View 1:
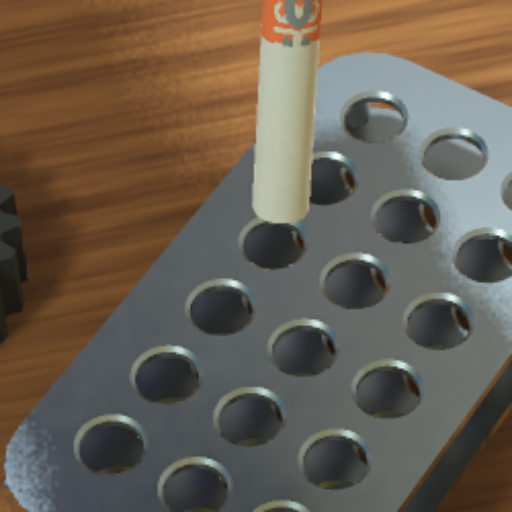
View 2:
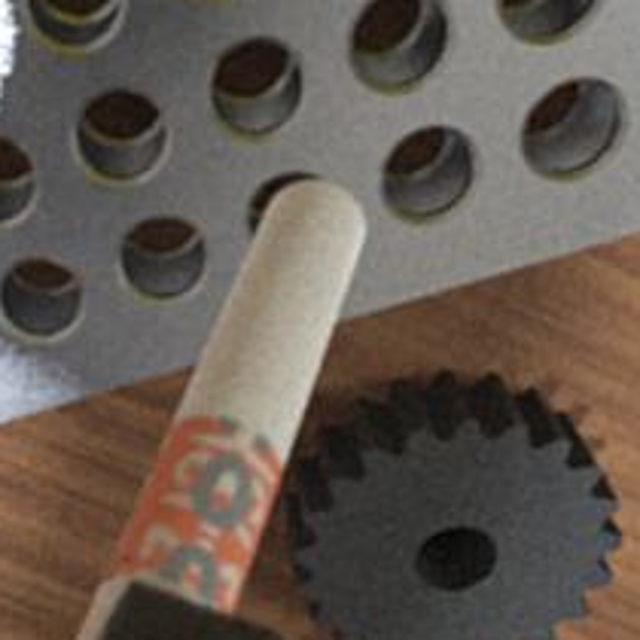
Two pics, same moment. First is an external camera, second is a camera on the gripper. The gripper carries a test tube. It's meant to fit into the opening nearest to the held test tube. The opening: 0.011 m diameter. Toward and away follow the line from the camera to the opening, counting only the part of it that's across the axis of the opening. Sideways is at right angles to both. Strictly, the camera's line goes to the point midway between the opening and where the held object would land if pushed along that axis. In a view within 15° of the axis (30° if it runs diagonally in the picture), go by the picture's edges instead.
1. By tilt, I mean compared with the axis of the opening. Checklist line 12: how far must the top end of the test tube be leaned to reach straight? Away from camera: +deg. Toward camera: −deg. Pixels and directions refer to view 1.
-24°
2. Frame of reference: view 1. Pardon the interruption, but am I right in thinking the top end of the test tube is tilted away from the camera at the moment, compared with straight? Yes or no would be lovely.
Yes
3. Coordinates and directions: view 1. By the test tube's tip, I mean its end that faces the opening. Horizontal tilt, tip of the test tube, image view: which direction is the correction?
Right
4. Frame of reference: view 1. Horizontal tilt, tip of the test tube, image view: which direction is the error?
Left
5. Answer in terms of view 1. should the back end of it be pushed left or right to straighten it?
left
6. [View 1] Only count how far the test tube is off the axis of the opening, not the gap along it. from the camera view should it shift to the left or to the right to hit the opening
to the right
